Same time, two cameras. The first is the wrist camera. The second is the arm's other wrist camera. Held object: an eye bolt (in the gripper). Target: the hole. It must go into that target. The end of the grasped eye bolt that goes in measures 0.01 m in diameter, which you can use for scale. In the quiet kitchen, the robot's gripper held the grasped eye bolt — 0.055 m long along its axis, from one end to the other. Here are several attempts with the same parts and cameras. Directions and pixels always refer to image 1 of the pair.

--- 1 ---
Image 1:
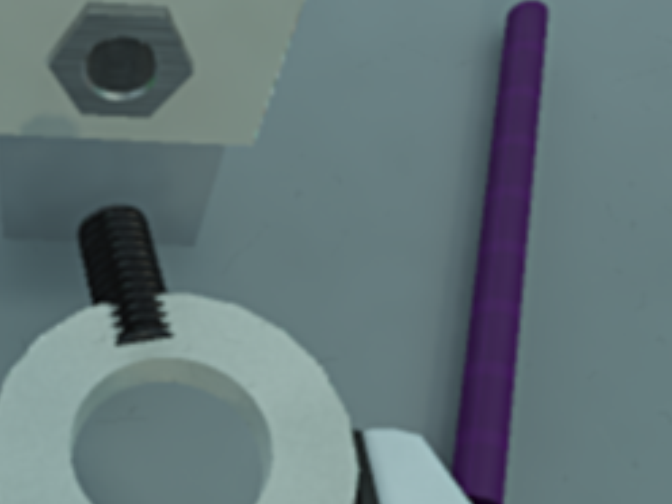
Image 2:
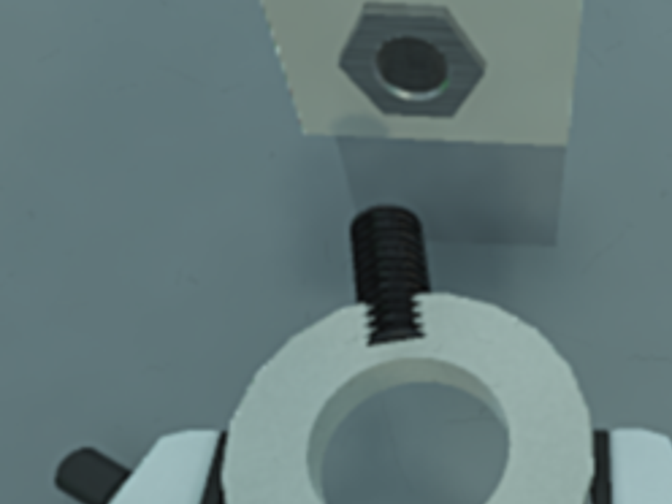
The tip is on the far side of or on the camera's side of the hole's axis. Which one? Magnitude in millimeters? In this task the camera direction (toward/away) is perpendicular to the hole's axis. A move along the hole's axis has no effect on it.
0 mm
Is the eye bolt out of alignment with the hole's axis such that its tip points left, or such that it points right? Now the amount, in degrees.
11° left
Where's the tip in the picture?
(111, 227)

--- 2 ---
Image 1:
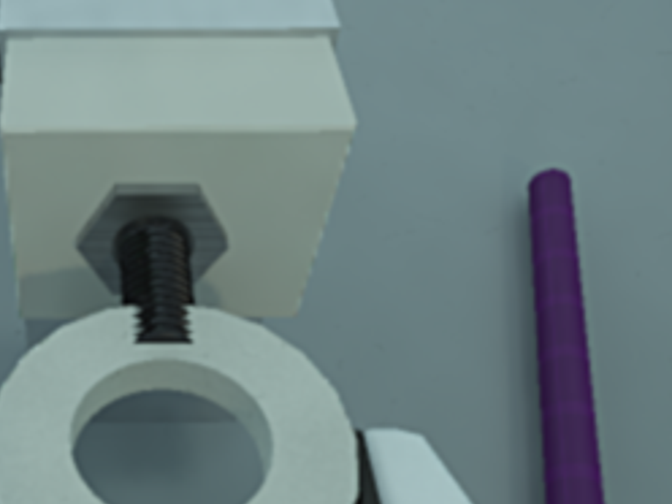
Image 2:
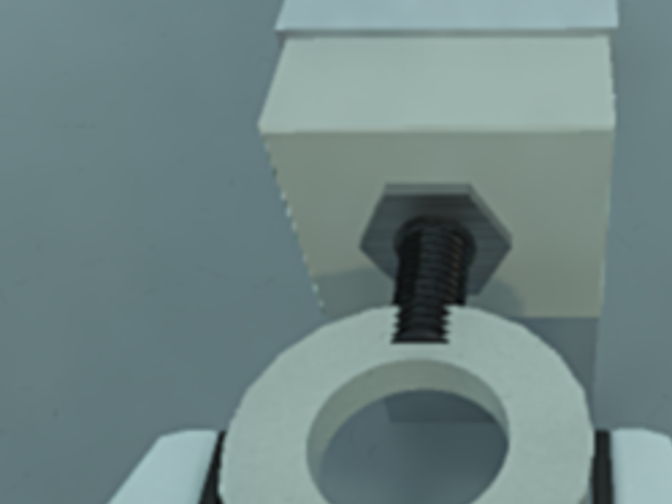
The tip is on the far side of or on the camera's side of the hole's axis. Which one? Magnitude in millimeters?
0 mm
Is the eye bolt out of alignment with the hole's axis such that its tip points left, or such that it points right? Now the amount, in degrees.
0°
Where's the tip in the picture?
(153, 248)

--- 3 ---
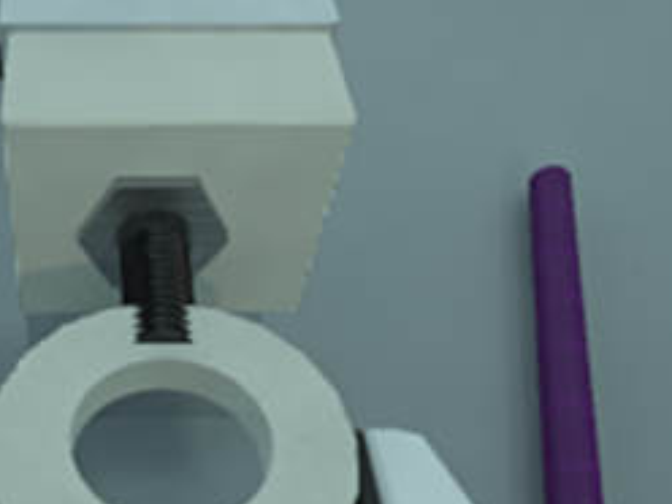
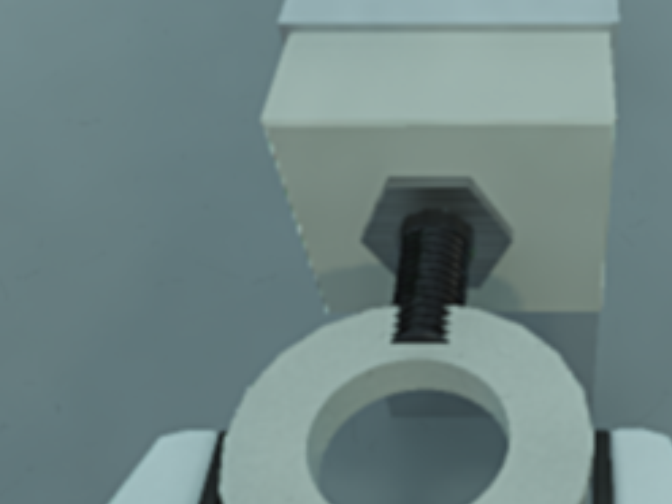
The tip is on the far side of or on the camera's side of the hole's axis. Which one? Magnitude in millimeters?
0 mm
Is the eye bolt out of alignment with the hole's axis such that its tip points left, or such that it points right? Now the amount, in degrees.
0°
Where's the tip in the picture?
(153, 248)

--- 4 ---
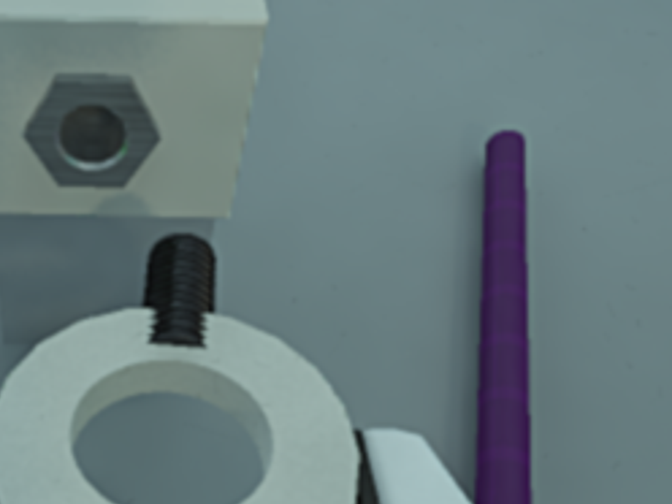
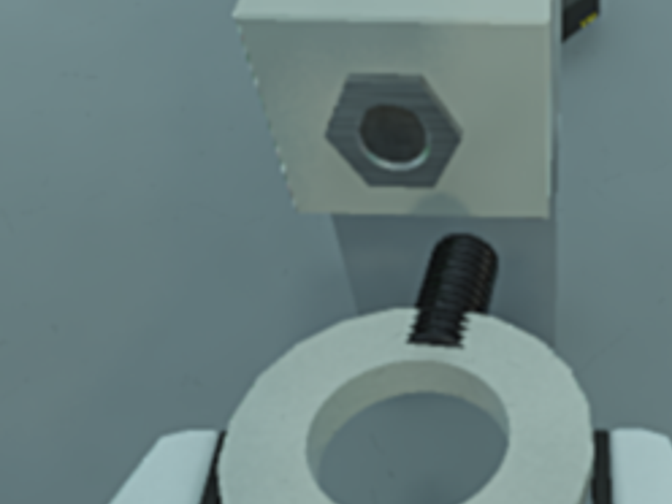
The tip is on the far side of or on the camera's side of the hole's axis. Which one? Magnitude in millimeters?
4 mm to the far side
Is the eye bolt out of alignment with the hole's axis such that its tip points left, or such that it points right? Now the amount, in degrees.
5° right
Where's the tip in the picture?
(181, 258)

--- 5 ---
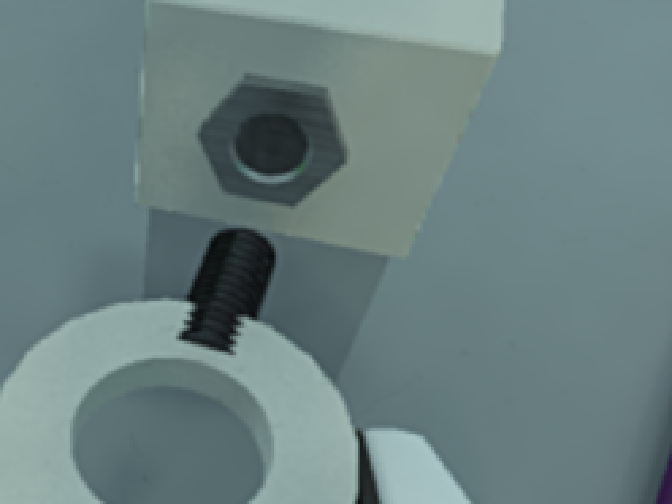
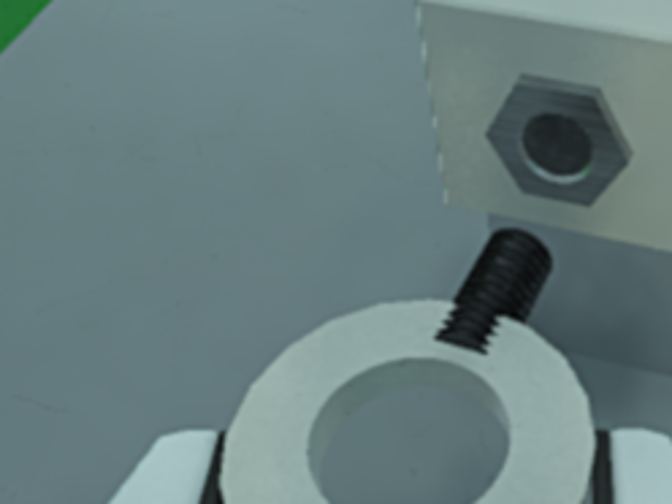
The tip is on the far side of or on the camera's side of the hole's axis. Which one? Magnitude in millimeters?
5 mm to the far side
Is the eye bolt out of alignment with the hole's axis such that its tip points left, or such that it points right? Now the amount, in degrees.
3° right
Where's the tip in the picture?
(242, 253)
